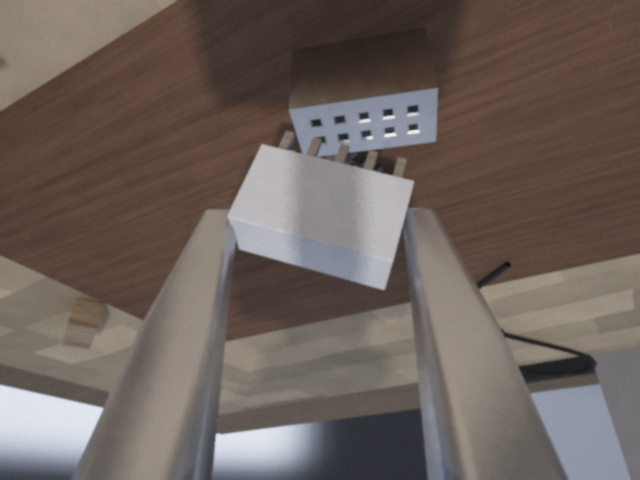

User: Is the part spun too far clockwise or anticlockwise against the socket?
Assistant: clockwise

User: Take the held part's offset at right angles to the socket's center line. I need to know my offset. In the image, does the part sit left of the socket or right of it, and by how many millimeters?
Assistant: Left of it, 6.8 mm

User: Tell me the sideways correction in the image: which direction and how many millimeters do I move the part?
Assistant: Right, 6.8 mm

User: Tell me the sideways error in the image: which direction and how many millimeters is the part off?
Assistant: Left, 6.8 mm

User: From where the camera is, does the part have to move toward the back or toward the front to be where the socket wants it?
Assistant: back

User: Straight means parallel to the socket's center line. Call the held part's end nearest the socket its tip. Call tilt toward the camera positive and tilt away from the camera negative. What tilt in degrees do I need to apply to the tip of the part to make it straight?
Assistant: -2.3°

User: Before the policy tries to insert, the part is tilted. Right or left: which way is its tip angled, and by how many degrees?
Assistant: Right, 17.6 degrees

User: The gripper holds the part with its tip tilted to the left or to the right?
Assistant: The tip is tilted to the right.

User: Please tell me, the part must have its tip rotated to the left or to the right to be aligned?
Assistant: To the left.
